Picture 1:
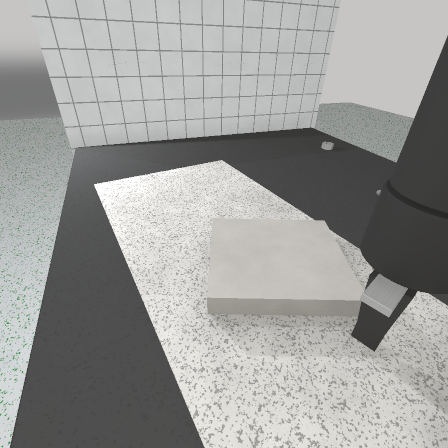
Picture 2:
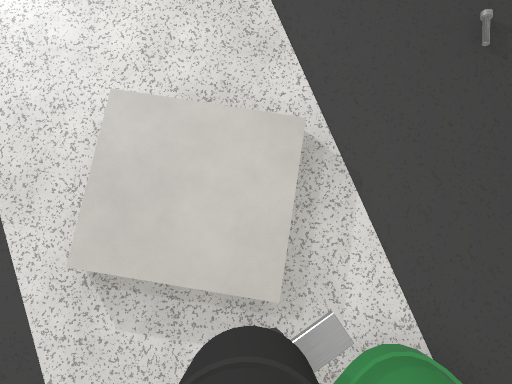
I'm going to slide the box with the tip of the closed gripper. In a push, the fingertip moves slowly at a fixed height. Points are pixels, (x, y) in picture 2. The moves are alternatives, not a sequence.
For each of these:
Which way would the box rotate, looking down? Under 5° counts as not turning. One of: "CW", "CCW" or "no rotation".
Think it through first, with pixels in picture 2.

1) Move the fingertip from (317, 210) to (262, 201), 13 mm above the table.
Center of mass: (193, 192)
Looking along the push, its line passes 1 mm right of the center of mass.
That leaves almost no lever to turn it.
Answer: no rotation

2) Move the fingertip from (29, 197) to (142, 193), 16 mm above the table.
Center of mass: (193, 192)
The line of the push goes through the center of mass.
That leaves almost no lever to turn it.
Answer: no rotation

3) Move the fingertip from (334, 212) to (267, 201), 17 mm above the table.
Center of mass: (193, 192)
Looking along the push, its line passes 1 mm right of the center of mass.
That leaves almost no lever to turn it.
Answer: no rotation

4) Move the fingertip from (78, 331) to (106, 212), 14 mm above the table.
Center of mass: (193, 192)
Looking along the push, its line passes 63 mm left of the center of mass.
Pushing on the left turns it clockwise.
Answer: CW

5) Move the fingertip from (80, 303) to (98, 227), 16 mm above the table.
Center of mass: (193, 192)
Looking along the push, its line passes 65 mm left of the center of mass.
Pushing on the left turns it clockwise.
Answer: CW

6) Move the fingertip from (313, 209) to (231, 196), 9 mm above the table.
Center of mass: (193, 192)
Looking along the push, its line passes 2 mm right of the center of mass.
That leaves almost no lever to turn it.
Answer: no rotation

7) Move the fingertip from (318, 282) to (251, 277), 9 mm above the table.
Center of mass: (193, 192)
Looking along the push, its line passes 61 mm left of the center of mass.
Pushing on the left turns it clockwise.
Answer: CW

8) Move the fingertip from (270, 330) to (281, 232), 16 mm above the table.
Center of mass: (193, 192)
Looking along the push, its line passes 72 mm right of the center of mass.
Pushing on the right turns it counterclockwise.
Answer: CCW
